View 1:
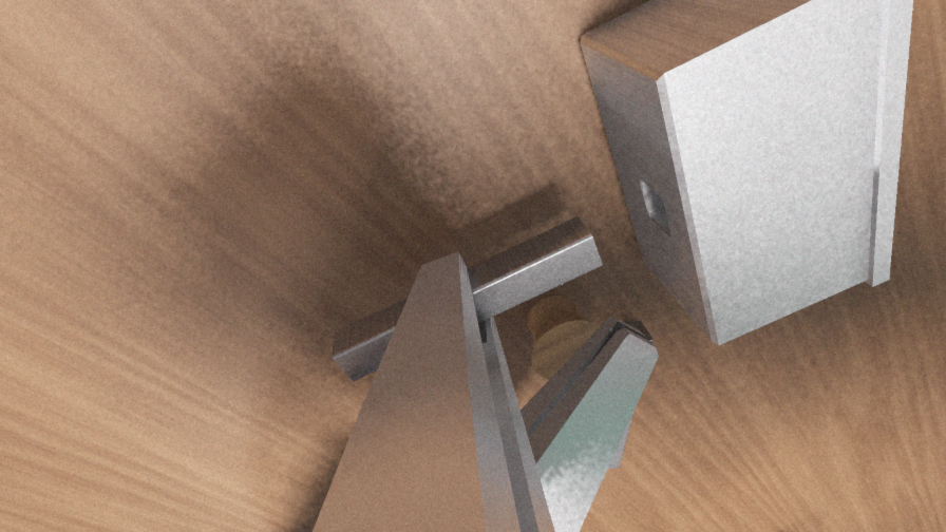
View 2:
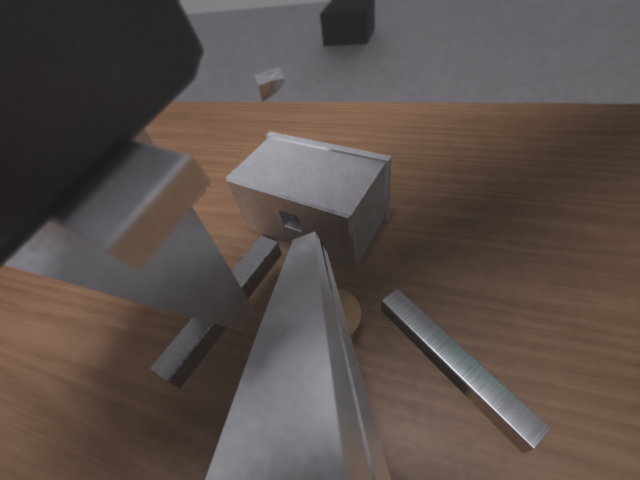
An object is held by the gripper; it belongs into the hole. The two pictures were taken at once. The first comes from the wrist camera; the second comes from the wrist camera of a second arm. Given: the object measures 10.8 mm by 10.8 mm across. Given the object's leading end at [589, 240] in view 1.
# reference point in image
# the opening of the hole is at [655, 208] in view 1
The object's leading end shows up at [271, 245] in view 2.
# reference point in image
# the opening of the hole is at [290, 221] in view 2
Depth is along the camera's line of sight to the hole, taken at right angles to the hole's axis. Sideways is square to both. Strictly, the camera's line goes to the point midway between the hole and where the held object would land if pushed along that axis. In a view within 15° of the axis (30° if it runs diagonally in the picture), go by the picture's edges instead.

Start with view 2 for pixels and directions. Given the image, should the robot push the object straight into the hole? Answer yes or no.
Yes. It's lined up and straight, so slide it straight in.
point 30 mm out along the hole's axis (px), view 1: [548, 258]
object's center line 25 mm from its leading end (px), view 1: [502, 281]
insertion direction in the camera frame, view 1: [0.90, -0.43, -0.09]
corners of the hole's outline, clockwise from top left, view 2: [279, 210], [298, 216], [302, 231], [284, 225]
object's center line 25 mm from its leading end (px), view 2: [241, 283]
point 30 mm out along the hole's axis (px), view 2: [257, 262]
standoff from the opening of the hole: 18.3 mm
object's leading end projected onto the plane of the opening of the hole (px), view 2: [290, 220]
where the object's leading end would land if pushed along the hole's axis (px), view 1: [655, 209]
